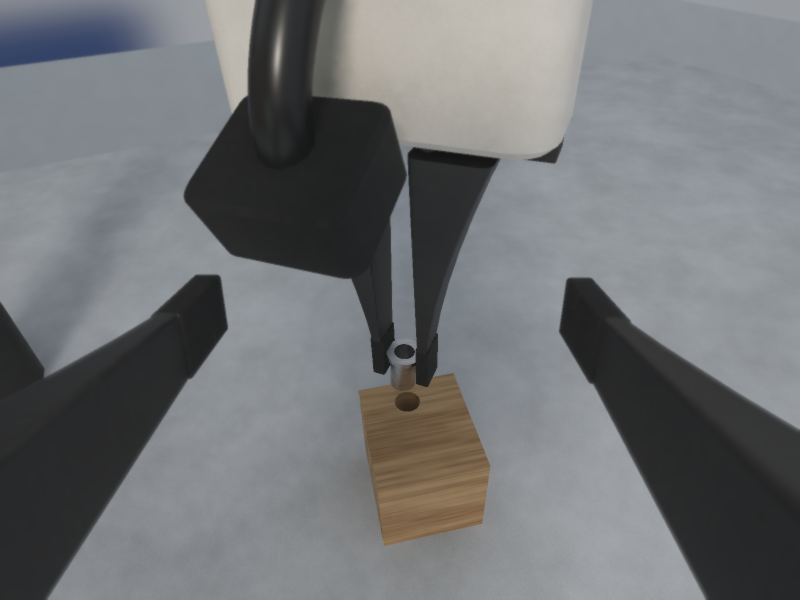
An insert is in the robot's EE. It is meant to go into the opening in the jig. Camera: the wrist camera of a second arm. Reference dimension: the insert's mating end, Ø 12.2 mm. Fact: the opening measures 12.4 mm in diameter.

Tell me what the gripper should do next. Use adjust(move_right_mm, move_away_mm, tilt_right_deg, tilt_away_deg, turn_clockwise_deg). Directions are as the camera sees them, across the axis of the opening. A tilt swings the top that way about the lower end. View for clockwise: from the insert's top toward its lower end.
adjust(1.7, -2.5, -3, 1, 0)
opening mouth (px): [407, 401]
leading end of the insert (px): [403, 381]
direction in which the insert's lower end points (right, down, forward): [-0.03, 0.76, 0.65]
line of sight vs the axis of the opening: 40°
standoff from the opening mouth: 12.1 mm
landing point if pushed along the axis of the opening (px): [403, 397]
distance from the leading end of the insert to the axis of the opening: 3.1 mm
